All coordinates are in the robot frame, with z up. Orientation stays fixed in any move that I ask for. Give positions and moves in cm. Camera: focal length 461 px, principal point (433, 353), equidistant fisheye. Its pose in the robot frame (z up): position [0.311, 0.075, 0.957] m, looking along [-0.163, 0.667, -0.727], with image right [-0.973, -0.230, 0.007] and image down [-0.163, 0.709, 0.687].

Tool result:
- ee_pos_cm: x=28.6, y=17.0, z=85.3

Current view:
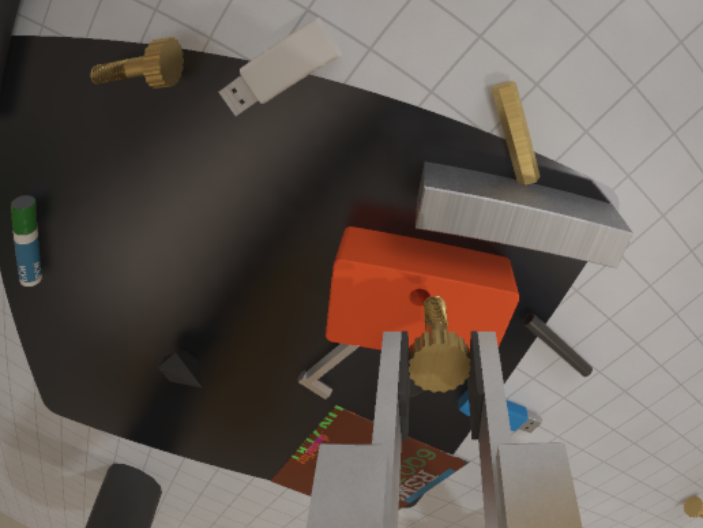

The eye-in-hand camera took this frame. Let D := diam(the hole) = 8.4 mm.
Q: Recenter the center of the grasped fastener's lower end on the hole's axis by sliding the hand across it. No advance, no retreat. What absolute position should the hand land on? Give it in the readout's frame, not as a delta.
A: x=29.0, y=17.7, z=85.3

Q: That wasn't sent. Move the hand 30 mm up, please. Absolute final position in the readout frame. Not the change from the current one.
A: x=28.6, y=17.0, z=88.3
